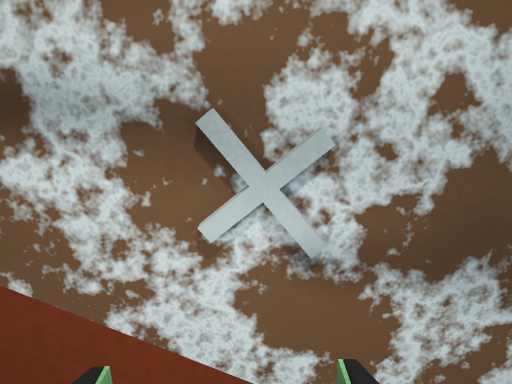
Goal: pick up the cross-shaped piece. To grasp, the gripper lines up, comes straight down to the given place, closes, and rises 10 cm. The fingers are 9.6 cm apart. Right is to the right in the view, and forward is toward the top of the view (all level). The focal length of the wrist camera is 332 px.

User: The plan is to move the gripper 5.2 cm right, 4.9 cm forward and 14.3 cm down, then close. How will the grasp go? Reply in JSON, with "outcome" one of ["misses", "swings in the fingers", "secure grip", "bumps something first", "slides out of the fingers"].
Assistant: {"outcome": "bumps something first"}

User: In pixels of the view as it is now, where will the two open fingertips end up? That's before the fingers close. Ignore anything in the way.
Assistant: (242, 186) and (361, 182)
